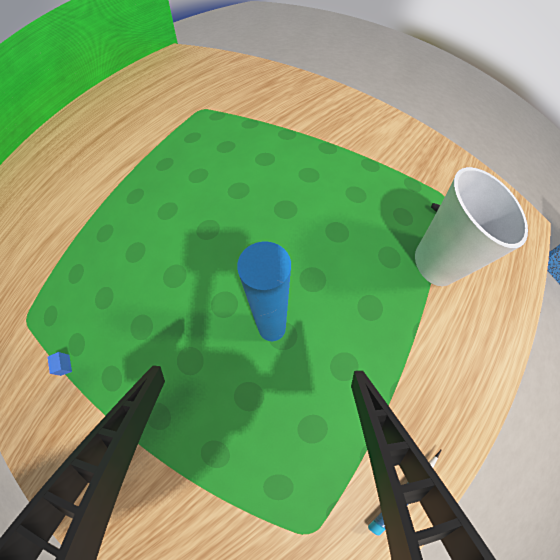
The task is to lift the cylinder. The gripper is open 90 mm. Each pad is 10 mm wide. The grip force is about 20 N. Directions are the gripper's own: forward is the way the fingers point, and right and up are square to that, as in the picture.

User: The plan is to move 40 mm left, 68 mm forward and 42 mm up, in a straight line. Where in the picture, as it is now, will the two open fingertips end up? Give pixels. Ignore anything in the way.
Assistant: (136, 250) and (269, 248)

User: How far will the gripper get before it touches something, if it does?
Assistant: About 66 mm
